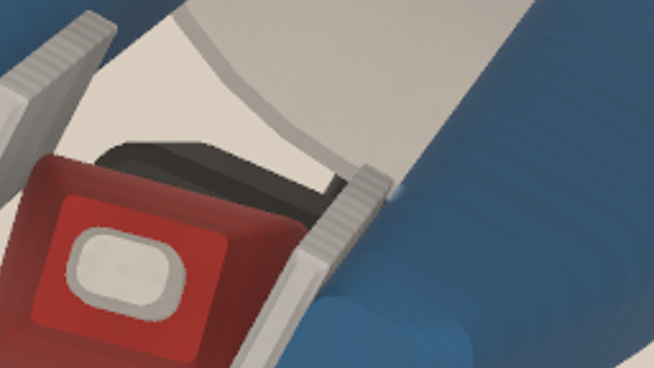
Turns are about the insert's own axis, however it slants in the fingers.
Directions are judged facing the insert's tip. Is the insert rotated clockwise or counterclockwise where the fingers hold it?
Counterclockwise

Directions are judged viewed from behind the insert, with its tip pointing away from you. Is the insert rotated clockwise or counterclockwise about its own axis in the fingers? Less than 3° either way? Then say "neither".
Clockwise

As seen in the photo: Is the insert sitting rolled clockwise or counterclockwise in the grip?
Counterclockwise

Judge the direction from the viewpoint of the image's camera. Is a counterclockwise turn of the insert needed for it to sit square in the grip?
No

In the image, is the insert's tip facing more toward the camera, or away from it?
Toward
